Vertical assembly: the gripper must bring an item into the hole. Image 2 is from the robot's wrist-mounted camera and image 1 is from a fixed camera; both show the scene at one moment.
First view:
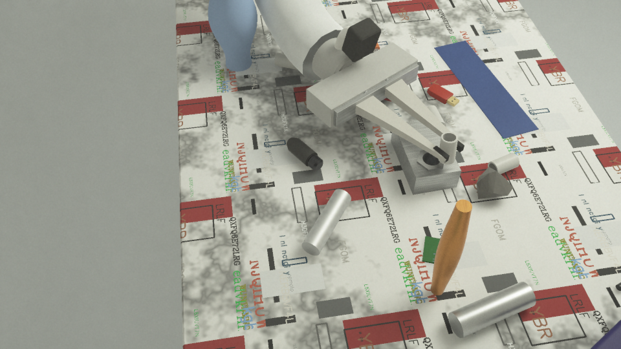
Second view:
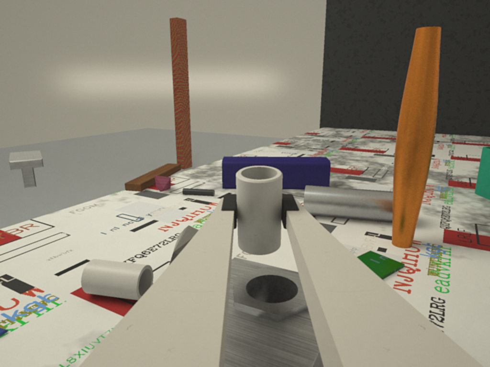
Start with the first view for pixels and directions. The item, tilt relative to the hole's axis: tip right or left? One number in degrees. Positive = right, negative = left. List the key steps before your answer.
Tip at x=446, y=159
30 mm back along its center line: x=449, y=138
If it were straight, that would be at x=451, y=140
The difference has a component of 2.6 px left
At about 0.96 px/mm, that's 2.6 / 0.96 = 2.7 mm
Its upper end leans asin(2.7 / 30) = 5° that way, so its tip points right
So: 5
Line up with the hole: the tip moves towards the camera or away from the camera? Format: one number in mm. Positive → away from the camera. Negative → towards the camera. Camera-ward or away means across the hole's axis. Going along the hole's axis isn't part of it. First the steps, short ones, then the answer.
The first view: tip at x=446, y=159, hole at x=431, y=158
The second view: tip at x=259, y=243, hole at x=271, y=288
Let g be the gap along the axis, d the offset away from the first view's camera, and s the offset to the right in the first view
s ≈ 16.3 mm
In the first view it looks 3.2 mm out along the axis: 0.68 g + 0.73 d - 0.01 s = 3.2
In the second view it looks 18.0 mm out along the axis: 0.85 g - 0.32 d + 0.41 s = 18.0
Solving: g = 11.1 mm, d = -5.8 mm
So: 5.8
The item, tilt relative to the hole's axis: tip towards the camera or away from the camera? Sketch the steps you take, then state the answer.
Tip at x=446, y=159
30 mm back along its center line: x=449, y=138
If it were straight, that would be at x=451, y=140
The difference has a component of 1.6 px away from the camera
At about 0.66 px/mm, that's 1.6 / 0.66 = 2.4 mm
Its upper end leans asin(2.4 / 30) = 5° that way, so its tip points towards the camera
So: Towards
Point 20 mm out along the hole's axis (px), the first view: x=434, y=146
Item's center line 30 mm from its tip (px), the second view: x=259, y=177
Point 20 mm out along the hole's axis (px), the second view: x=272, y=240
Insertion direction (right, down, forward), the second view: [0.00, 0.96, 0.26]
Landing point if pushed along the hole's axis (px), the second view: x=259, y=266
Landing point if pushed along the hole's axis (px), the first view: x=444, y=165
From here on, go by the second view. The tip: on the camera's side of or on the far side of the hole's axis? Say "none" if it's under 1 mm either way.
Far side
